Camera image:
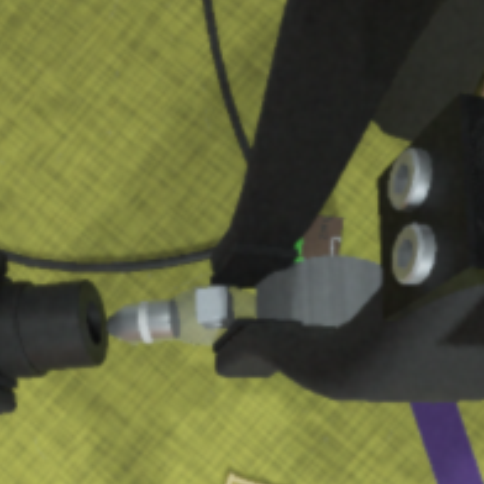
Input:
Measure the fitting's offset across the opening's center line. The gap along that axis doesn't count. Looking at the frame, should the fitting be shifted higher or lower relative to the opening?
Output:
Higher
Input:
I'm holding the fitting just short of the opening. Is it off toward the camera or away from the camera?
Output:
It's off away from the camera.
